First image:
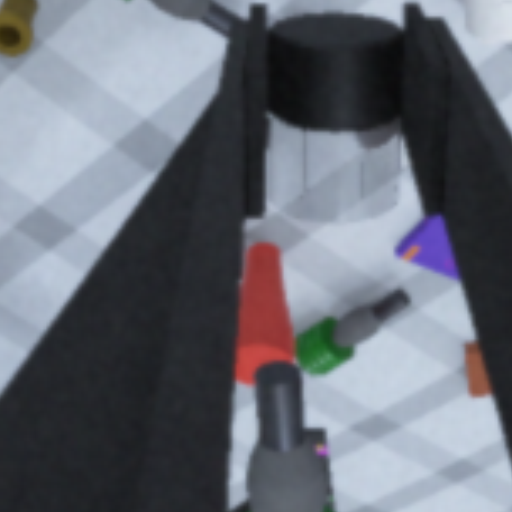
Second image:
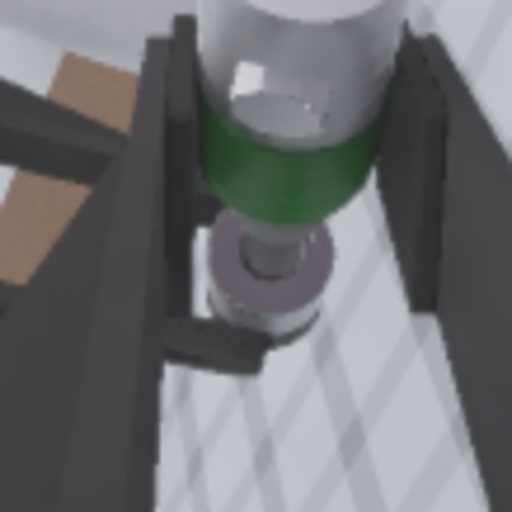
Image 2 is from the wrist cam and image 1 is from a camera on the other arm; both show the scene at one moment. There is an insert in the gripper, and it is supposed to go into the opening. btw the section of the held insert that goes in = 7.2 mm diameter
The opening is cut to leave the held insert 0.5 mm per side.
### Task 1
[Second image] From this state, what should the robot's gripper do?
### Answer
Swing the insert's back end 4° toward the bottom of the picture, pivoting on its tip. Shift the insert 1 mm right and 8 mm toward the top of the picture. Then guide it straight in.
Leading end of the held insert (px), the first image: (277, 372)
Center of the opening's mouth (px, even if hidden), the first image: (333, 197)
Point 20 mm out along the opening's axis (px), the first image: (330, 323)
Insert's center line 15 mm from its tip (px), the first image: (283, 452)
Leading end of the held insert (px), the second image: (273, 247)
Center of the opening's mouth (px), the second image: (270, 252)
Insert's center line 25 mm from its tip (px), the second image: (283, 165)
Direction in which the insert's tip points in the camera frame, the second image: [0.00, 0.55, 0.84]
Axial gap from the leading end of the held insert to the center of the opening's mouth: 29 mm
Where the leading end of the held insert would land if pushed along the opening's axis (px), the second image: (265, 305)
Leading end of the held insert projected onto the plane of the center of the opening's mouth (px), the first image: (277, 195)
